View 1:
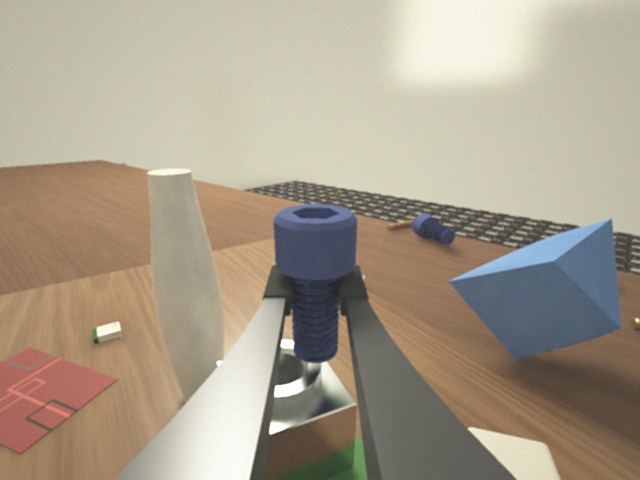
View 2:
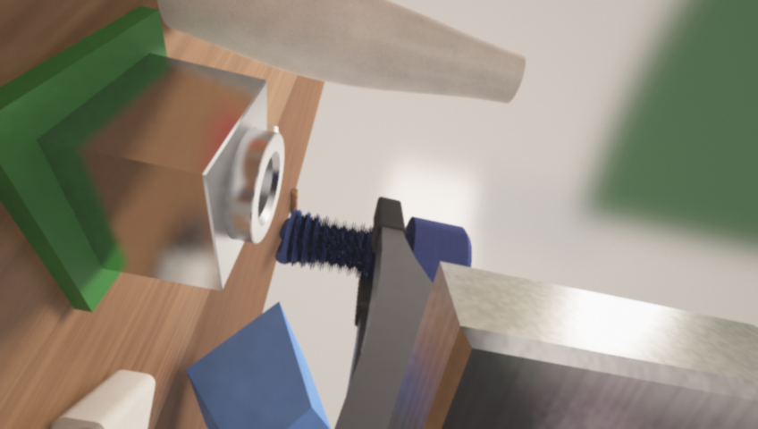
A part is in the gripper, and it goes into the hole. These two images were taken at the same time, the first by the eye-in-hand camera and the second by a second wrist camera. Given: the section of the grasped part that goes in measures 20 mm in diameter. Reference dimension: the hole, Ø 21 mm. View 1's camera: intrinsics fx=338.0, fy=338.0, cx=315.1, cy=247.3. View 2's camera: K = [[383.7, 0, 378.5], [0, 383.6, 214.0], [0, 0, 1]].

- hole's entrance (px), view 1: (280, 365)
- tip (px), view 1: (315, 349)
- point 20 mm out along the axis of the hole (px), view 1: (278, 326)
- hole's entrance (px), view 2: (269, 188)
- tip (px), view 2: (288, 236)
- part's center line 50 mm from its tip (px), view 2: (429, 264)
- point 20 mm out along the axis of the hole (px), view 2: (329, 201)
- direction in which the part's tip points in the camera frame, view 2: [-0.98, -0.20, -0.08]
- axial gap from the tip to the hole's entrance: 0.008 m
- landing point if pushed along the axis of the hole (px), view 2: (264, 231)
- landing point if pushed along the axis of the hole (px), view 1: (315, 365)
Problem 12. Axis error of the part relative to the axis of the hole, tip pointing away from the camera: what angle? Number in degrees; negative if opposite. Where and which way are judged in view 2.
0
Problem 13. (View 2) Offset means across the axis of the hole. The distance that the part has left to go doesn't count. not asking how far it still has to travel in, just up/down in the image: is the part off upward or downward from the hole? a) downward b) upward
a
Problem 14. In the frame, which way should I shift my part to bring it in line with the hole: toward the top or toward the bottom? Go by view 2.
top
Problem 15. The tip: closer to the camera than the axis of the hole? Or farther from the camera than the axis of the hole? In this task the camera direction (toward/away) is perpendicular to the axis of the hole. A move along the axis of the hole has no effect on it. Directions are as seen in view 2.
farther
